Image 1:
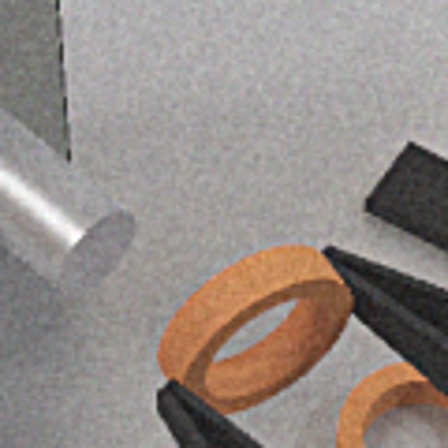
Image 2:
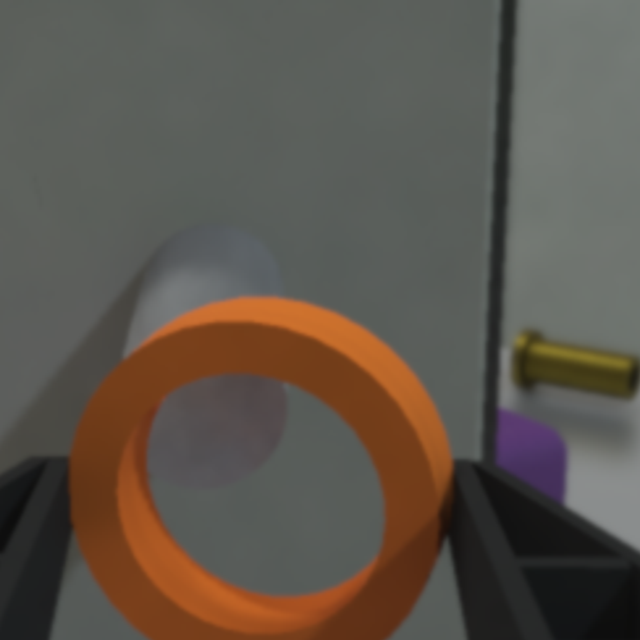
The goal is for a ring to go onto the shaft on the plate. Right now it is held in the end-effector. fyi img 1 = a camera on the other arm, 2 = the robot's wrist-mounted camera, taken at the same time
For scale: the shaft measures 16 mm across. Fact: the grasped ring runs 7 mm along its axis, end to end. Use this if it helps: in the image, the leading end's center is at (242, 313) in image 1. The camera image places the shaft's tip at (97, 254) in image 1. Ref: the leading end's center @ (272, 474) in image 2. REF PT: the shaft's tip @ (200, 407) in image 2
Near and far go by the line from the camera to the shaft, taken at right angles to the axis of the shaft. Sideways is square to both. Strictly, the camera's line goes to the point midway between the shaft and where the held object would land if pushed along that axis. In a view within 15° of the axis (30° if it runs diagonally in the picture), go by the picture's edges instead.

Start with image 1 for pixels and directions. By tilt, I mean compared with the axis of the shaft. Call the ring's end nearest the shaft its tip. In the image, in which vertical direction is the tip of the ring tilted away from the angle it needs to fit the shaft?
Up
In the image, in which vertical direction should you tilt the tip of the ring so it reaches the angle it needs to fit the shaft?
Down
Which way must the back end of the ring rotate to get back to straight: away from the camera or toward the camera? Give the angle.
Away from the camera, 6°
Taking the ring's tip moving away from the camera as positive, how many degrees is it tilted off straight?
6°
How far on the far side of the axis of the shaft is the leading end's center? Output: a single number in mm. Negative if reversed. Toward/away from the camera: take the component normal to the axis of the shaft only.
0.8
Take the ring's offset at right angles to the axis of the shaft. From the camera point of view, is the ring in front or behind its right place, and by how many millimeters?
Behind, 0.8 mm
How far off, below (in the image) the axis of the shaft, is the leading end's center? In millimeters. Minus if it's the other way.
-6.9
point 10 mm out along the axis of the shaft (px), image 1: (144, 292)
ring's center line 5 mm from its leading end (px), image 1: (260, 338)
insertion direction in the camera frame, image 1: [-0.72, -0.55, 0.42]
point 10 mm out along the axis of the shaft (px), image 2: (196, 443)
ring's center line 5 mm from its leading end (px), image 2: (256, 496)
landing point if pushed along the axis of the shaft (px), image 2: (271, 384)
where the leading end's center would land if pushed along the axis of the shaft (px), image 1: (128, 220)
